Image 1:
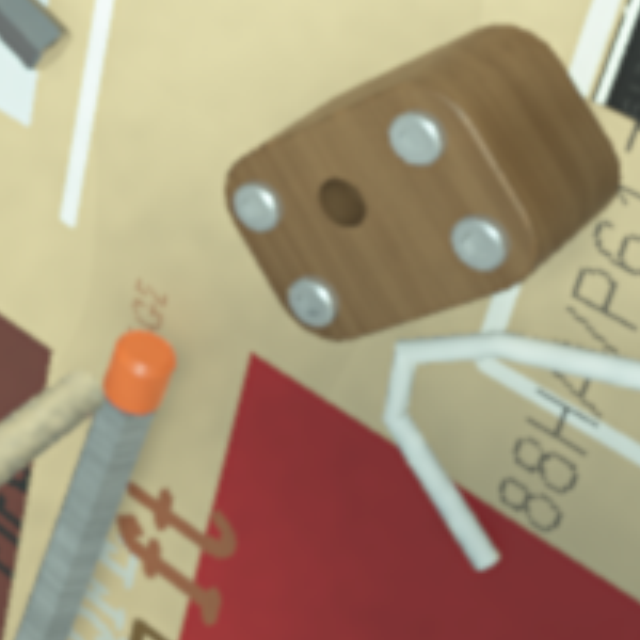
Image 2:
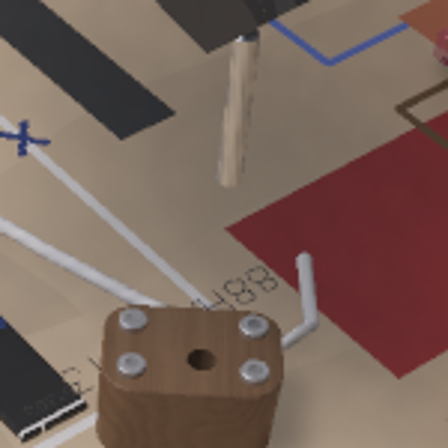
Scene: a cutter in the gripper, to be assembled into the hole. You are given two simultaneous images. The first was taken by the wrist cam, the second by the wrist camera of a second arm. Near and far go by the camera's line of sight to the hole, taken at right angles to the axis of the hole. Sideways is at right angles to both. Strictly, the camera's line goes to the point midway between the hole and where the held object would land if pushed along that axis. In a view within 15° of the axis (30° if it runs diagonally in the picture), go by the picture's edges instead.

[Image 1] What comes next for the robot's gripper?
It's lined up and straight, so push it straight in.
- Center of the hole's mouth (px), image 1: (342, 203)
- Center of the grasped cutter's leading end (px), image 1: (88, 388)
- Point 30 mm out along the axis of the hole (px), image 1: (166, 329)
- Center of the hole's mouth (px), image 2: (201, 360)
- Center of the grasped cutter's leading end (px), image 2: (229, 180)
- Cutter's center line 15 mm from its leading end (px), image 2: (238, 103)
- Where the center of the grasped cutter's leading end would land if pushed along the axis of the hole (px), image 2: (199, 359)
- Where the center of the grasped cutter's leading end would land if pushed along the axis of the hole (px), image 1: (345, 203)
